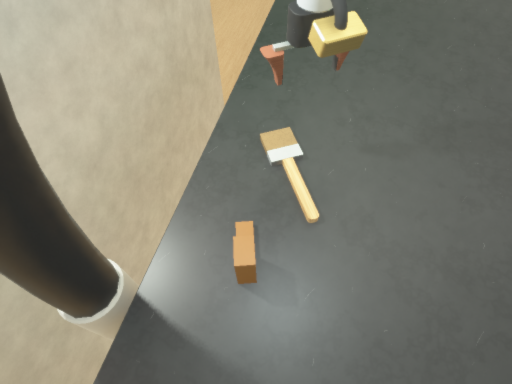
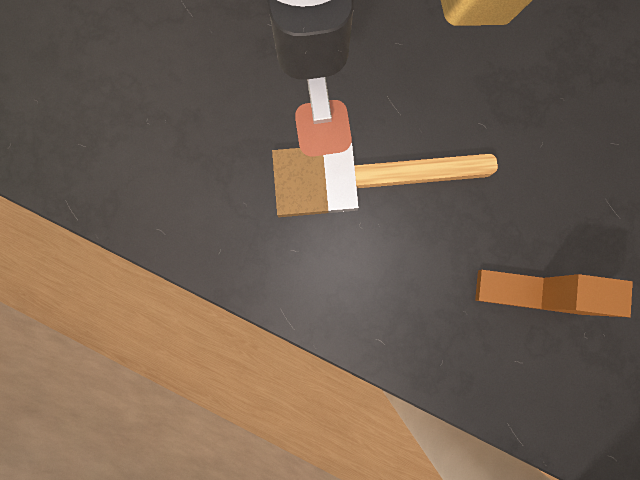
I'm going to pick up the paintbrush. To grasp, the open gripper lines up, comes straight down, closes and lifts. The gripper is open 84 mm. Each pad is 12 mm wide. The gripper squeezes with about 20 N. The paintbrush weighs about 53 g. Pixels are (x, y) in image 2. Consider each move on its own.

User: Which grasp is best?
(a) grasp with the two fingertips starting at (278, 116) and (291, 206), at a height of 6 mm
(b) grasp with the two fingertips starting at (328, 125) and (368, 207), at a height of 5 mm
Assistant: (b)

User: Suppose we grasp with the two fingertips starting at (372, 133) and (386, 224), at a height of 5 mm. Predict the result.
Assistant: It's held firmly, and lifts cleanly.

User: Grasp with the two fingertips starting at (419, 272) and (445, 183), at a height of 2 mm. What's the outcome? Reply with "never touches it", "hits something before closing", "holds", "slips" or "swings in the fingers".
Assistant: hits something before closing

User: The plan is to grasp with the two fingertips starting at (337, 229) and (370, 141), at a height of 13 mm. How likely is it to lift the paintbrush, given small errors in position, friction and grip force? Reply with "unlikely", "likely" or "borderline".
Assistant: borderline
